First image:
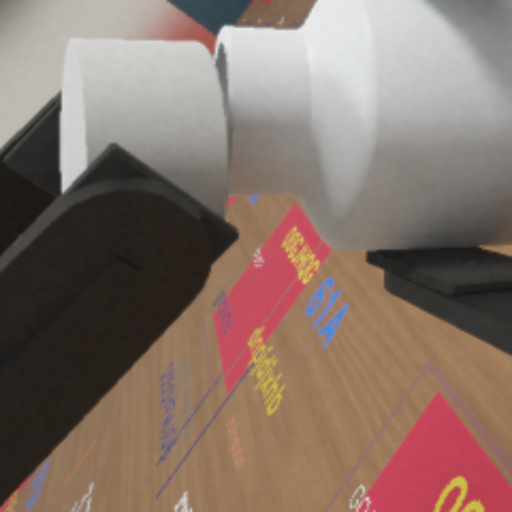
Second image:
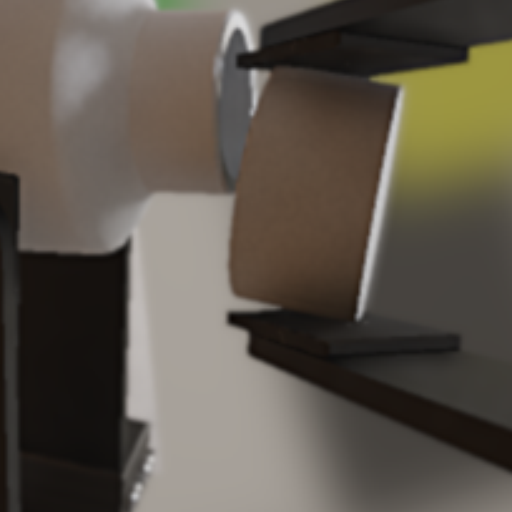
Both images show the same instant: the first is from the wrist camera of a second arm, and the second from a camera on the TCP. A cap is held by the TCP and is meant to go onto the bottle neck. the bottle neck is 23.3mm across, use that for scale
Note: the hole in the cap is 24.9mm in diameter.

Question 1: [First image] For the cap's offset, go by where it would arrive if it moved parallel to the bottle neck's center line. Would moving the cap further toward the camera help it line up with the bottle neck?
No

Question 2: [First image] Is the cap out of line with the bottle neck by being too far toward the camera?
Yes

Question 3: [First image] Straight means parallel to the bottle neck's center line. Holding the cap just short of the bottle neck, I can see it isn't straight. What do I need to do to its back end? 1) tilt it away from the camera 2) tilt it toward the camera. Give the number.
1

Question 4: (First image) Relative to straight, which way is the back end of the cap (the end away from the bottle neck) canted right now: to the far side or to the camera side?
Camera side

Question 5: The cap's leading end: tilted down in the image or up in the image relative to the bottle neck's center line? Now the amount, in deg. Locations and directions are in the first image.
2.1° up

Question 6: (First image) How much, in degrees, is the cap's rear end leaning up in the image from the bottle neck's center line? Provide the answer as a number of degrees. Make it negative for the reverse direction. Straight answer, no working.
-2.1

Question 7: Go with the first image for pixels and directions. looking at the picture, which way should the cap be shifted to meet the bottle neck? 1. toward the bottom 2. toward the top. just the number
2

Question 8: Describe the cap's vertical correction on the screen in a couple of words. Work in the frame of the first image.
Move it up
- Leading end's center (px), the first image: (198, 155)
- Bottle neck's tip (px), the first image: (219, 111)
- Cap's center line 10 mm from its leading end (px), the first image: (116, 158)
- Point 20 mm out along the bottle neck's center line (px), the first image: (63, 107)
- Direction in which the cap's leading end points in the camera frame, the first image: [0.89, -0.01, 0.45]
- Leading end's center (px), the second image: (258, 180)
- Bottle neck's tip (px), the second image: (237, 103)
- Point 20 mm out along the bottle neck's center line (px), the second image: (399, 106)
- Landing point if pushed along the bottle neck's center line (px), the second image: (231, 179)
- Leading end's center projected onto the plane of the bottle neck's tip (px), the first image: (225, 155)
